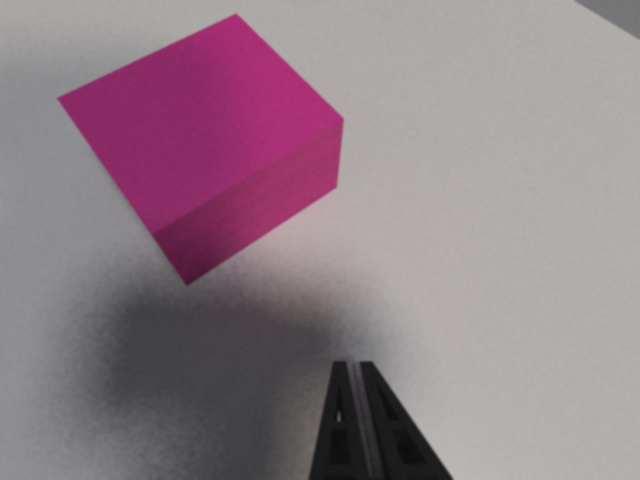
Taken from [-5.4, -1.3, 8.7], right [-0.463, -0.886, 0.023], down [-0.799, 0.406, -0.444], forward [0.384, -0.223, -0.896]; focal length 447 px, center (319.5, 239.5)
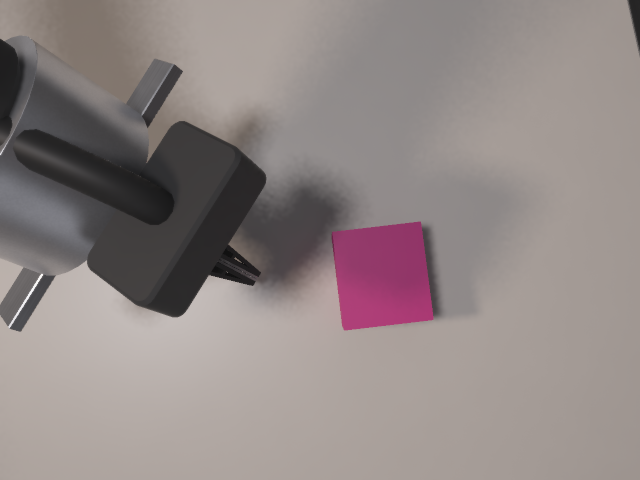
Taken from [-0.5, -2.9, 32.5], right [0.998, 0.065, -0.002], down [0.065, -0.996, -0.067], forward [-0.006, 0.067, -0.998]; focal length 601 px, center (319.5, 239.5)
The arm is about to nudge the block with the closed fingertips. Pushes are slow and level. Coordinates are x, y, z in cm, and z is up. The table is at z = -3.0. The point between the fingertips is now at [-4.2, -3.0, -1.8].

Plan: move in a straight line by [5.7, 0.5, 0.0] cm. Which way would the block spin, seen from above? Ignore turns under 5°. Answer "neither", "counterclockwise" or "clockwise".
neither
